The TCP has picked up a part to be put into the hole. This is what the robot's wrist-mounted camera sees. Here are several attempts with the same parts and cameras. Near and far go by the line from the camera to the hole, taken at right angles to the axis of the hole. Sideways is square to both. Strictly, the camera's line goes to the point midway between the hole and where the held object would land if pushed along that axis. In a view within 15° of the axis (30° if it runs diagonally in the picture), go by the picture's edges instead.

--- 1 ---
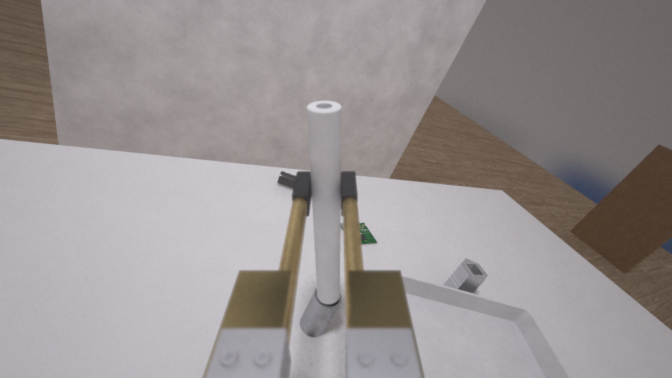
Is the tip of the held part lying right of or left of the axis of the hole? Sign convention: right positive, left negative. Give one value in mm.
-0.4
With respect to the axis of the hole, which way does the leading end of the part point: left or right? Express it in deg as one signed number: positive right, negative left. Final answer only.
18.8
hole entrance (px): [328, 295]
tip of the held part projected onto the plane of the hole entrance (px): [326, 297]

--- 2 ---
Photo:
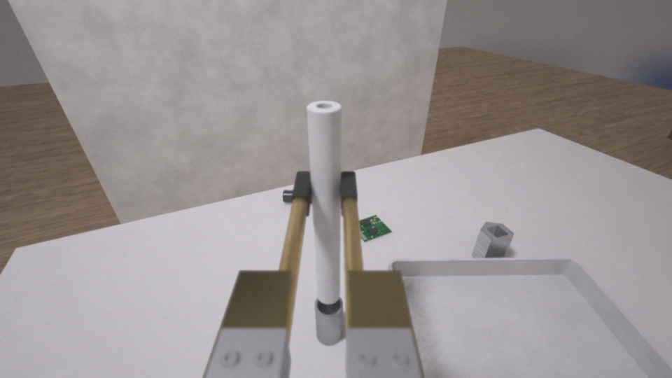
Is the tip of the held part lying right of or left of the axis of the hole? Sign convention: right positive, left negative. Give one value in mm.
0.0
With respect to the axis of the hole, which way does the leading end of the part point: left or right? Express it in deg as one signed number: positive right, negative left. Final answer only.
0.0
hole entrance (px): [328, 304]
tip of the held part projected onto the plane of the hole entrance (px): [328, 304]
